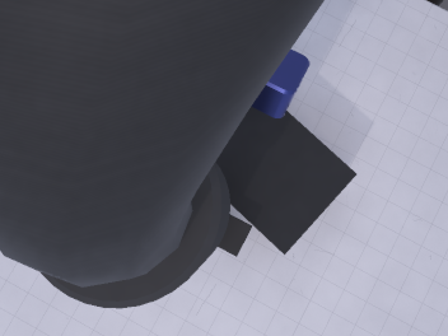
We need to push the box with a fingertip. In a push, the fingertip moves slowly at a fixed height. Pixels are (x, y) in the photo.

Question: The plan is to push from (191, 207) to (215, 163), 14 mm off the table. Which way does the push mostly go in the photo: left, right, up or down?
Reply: up

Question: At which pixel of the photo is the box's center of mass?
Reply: (265, 167)

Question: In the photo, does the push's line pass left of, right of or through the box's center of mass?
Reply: Left of it

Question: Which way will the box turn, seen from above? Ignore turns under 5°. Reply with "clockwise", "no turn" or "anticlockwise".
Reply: clockwise
